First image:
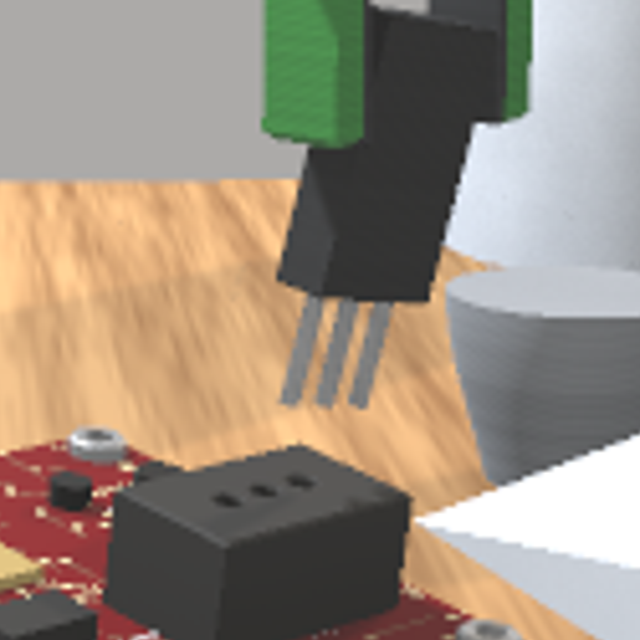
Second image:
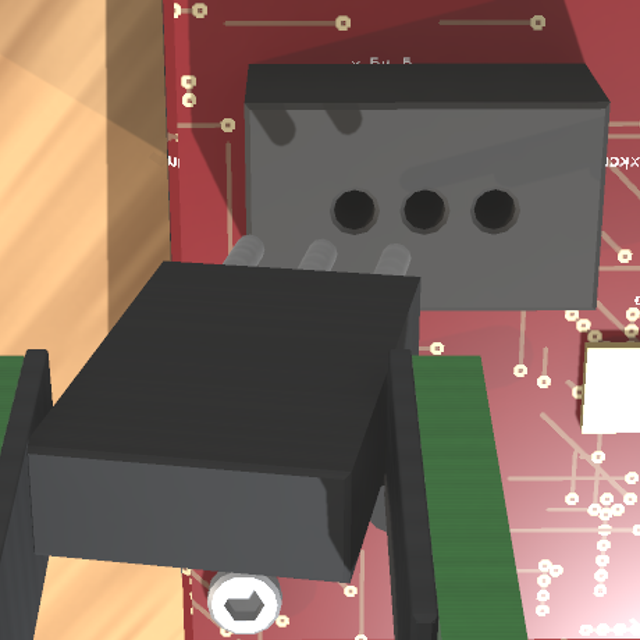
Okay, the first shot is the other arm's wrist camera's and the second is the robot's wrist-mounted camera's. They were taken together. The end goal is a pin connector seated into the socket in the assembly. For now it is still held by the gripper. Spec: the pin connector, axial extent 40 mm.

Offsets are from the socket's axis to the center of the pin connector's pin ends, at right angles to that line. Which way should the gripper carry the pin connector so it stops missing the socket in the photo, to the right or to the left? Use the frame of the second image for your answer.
It should carry it to the right.
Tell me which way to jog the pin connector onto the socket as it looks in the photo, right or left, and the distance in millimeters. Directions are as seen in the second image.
Right, 7.5 millimeters
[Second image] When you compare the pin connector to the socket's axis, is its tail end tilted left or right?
left
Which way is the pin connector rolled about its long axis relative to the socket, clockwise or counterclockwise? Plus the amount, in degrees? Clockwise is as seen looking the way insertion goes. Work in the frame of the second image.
0°
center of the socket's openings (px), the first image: (265, 490)
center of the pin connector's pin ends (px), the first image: (323, 405)
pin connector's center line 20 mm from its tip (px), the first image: (373, 210)
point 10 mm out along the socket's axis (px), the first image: (277, 395)
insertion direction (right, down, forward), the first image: [-0.09, 0.94, 0.33]
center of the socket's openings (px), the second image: (424, 210)
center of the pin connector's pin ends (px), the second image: (322, 252)
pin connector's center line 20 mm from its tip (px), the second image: (264, 364)
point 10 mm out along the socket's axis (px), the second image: (434, 255)
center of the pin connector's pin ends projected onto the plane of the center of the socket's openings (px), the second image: (321, 219)
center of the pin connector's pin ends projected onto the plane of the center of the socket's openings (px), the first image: (314, 474)
